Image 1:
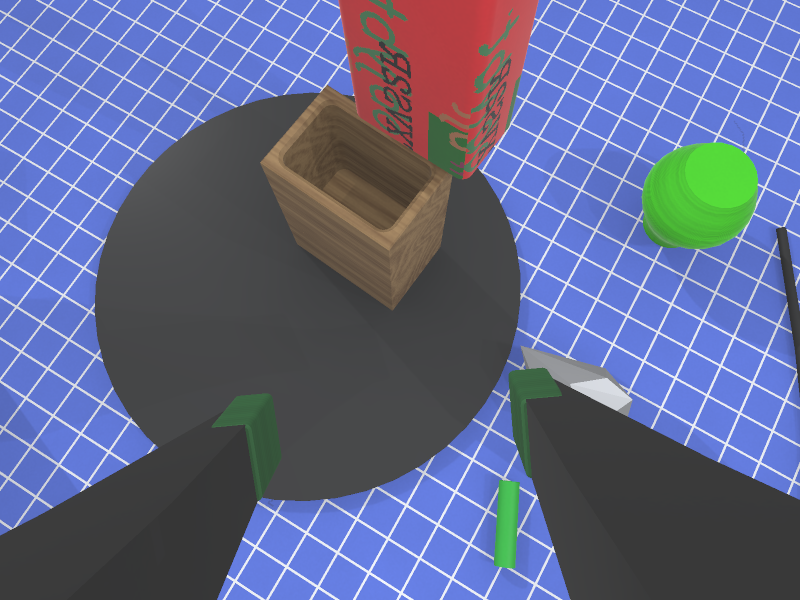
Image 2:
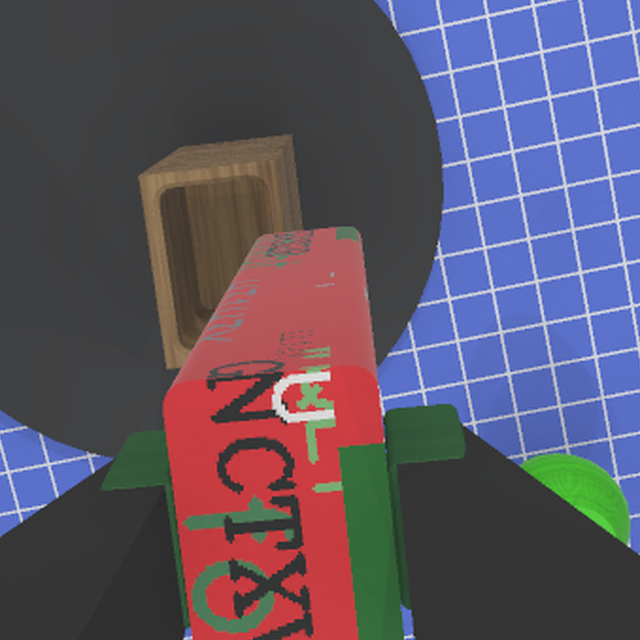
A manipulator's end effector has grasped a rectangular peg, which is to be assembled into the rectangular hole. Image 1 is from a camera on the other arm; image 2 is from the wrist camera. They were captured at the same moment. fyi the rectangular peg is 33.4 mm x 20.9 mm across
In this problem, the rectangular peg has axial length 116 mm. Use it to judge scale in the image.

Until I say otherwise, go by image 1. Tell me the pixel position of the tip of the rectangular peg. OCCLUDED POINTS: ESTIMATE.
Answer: (432, 116)
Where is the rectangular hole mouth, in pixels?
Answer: (356, 163)
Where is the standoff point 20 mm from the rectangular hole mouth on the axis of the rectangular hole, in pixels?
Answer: (350, 120)
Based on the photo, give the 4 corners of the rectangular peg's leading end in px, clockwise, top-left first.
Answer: (403, 54), (514, 120), (465, 183), (352, 112)
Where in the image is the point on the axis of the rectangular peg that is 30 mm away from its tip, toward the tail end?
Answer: (435, 28)
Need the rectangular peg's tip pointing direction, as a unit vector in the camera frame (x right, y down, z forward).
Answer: [0.03, 0.30, 0.95]
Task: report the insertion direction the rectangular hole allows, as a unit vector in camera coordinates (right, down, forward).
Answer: [0.00, 0.27, 0.96]
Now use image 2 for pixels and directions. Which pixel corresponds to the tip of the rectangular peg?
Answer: (315, 314)
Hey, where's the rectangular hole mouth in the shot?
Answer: (220, 267)
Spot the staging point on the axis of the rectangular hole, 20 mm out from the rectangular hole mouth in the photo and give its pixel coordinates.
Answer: (208, 288)
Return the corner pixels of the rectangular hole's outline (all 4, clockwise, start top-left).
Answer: (156, 190), (262, 178), (283, 342), (179, 353)
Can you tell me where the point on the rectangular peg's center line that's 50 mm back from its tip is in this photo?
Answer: (307, 376)
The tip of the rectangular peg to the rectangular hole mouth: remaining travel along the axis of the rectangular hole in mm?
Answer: 7.2 mm
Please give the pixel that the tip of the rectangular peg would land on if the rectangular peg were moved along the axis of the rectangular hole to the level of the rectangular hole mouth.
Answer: (316, 306)
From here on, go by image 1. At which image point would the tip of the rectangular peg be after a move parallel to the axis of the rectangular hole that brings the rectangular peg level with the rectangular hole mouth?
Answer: (431, 131)
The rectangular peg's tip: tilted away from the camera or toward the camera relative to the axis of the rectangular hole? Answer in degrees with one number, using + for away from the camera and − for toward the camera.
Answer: -2
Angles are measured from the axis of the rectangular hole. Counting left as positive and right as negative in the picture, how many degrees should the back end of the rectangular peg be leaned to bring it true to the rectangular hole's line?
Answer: -2°
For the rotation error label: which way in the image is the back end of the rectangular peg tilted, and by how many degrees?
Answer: Left, 2°
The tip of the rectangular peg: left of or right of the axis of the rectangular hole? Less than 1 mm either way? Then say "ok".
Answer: Right
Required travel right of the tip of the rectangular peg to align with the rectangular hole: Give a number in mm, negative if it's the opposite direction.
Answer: -19.1
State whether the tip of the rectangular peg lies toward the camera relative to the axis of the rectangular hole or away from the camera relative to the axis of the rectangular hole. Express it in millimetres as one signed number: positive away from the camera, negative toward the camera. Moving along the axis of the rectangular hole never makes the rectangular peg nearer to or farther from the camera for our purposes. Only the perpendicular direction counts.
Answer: 8.5
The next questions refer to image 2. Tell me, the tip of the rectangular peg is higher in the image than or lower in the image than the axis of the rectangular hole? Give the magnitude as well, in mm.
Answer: Lower, 7.9 mm
